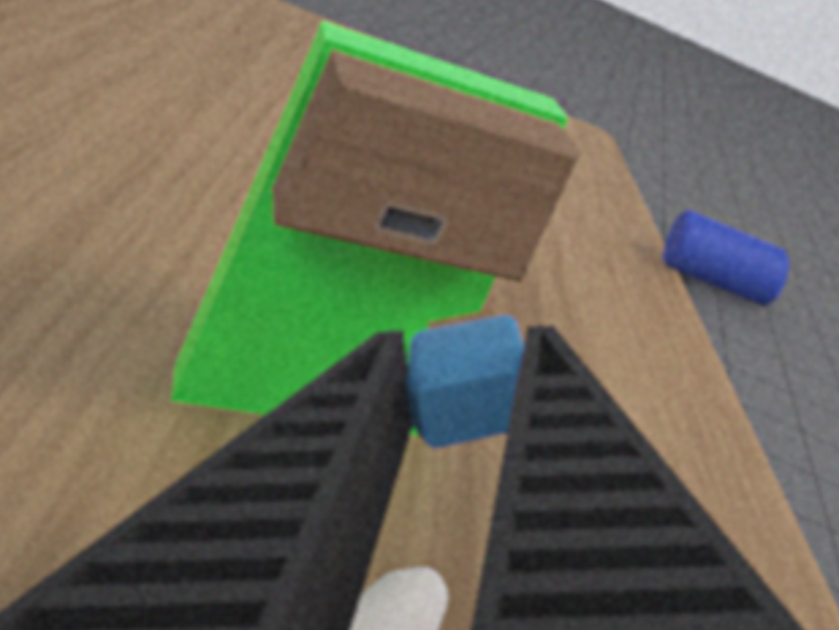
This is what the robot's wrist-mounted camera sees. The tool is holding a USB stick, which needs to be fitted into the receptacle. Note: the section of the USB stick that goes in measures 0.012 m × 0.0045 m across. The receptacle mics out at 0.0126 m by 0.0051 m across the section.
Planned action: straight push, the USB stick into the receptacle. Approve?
No. Swing the USB stick's back end 5° right and 17° to the far side, pivoting on its tip. Twist it 29° clockwise, as seen from its back end. Move the USB stick 2.6 mm left and 1.9 mm to the near side. Then guide it straight in.

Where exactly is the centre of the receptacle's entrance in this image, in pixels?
[411, 223]

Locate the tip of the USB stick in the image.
[463, 327]

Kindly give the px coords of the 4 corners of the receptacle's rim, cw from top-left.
[387, 205], [443, 220], [434, 241], [378, 227]

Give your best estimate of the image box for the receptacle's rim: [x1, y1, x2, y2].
[378, 205, 443, 241]

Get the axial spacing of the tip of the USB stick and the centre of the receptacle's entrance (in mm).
37.8

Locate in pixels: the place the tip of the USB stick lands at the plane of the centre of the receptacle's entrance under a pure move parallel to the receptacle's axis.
[425, 226]
